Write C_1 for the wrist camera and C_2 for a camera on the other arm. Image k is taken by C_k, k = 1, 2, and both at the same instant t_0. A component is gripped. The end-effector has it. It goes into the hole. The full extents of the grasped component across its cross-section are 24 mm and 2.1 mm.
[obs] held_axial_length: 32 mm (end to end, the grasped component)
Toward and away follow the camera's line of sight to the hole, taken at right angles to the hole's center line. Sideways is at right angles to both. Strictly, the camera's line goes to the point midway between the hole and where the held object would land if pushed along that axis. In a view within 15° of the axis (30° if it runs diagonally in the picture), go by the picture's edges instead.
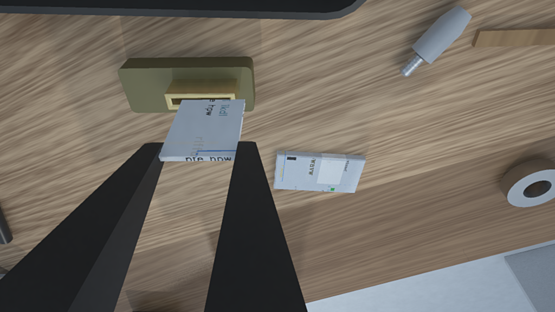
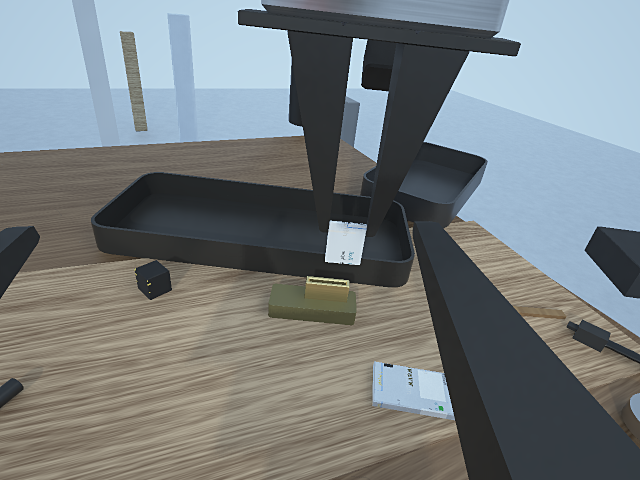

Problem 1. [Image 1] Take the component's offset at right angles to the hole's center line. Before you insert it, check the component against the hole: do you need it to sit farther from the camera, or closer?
Farther
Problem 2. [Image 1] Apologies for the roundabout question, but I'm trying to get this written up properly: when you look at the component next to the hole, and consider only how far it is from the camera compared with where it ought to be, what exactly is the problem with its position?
It's too close to the camera
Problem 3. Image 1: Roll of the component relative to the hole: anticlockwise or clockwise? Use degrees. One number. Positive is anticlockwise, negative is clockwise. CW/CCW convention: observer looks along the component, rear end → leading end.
0
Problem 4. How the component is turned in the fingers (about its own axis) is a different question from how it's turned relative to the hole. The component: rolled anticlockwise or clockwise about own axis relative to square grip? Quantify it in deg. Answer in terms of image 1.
0 deg
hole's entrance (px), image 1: (200, 102)
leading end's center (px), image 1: (213, 101)
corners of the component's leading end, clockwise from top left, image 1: (182, 99), (244, 99), (245, 103), (183, 104)
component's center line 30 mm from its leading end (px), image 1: (199, 154)
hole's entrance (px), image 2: (327, 281)
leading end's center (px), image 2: (342, 262)
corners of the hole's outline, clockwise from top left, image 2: (309, 278), (346, 281), (346, 284), (309, 280)
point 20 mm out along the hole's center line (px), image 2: (331, 257)
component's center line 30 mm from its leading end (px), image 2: (347, 225)
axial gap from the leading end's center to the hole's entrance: 11.6 mm
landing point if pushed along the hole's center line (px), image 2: (340, 276)
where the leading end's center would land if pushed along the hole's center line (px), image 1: (218, 87)
